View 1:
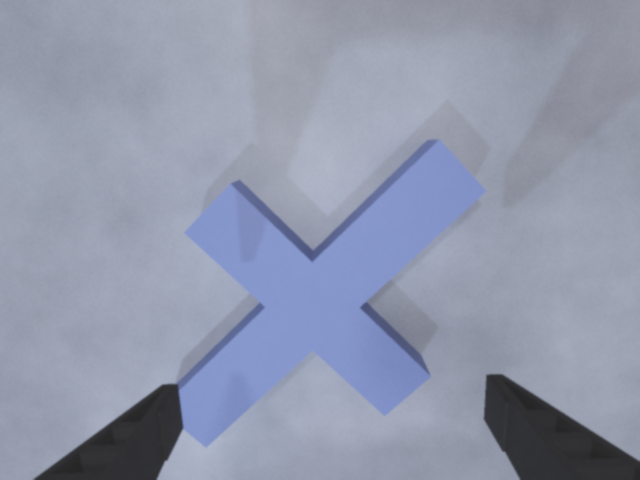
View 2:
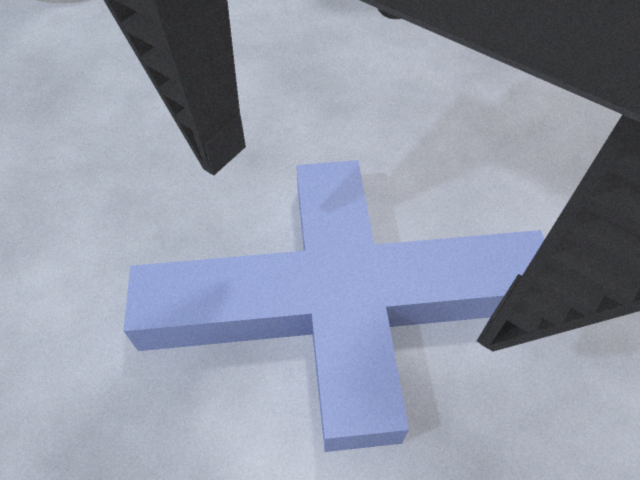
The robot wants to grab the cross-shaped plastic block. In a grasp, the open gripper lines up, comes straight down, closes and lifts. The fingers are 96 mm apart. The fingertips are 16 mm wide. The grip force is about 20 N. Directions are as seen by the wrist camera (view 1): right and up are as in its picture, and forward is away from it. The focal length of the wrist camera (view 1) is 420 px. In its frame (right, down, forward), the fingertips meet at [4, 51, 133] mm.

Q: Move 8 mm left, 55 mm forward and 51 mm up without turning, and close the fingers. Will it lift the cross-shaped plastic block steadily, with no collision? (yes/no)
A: no

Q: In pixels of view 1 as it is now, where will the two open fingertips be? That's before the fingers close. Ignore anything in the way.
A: [203, 243] and [417, 235]

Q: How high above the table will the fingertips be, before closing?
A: 6 mm
